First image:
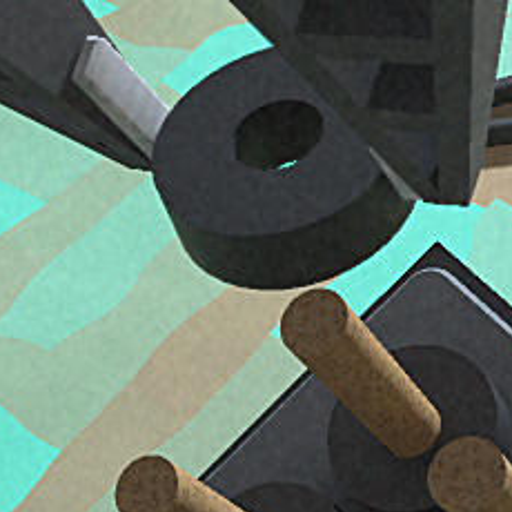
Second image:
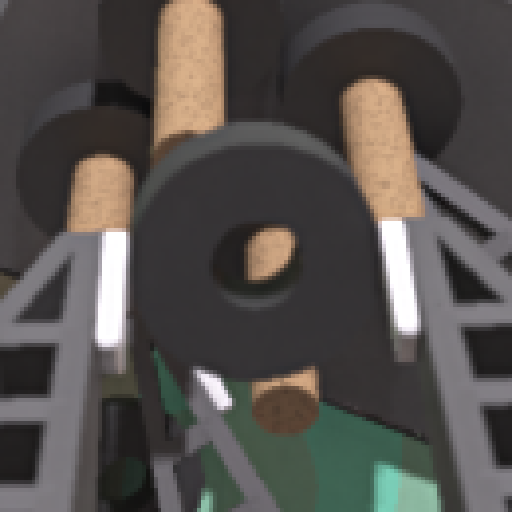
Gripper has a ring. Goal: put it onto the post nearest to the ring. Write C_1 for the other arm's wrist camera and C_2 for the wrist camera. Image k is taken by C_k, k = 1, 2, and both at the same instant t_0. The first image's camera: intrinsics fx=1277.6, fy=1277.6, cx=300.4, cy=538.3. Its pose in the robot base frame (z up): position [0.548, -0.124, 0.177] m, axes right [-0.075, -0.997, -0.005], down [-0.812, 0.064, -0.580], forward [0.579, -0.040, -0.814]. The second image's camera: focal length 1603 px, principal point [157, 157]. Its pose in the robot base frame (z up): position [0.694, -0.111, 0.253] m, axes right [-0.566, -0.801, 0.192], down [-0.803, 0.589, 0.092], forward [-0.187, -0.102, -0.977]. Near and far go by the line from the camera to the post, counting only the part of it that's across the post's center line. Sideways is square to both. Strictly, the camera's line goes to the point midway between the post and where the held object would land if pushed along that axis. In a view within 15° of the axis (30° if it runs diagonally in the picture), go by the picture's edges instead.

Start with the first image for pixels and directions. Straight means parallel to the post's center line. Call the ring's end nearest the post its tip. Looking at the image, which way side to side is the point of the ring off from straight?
Left

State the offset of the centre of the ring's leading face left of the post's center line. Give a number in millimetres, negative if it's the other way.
-7.6

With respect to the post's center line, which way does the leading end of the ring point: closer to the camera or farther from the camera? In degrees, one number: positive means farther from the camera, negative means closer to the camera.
-5

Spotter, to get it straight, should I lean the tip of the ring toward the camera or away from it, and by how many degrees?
Away from the camera, 5°
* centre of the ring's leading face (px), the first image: [297, 193]
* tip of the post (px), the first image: [313, 321]
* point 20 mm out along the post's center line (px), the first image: [238, 240]
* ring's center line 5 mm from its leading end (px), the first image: [285, 157]
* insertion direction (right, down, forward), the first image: [0.40, 0.28, 0.87]
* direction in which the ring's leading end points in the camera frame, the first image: [0.24, 0.49, 0.84]
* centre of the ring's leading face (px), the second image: [249, 238]
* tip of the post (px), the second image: [188, 162]
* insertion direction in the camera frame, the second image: [0.02, -0.53, 0.85]
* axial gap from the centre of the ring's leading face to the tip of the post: 22.9 mm
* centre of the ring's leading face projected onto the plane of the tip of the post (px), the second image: [244, 126]
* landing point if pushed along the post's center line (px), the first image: [376, 294]

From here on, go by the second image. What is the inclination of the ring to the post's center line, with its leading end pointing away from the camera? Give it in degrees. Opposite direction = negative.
15

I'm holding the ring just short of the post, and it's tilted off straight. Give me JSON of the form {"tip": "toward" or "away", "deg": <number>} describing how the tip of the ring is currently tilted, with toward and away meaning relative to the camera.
{"tip": "away", "deg": 15}
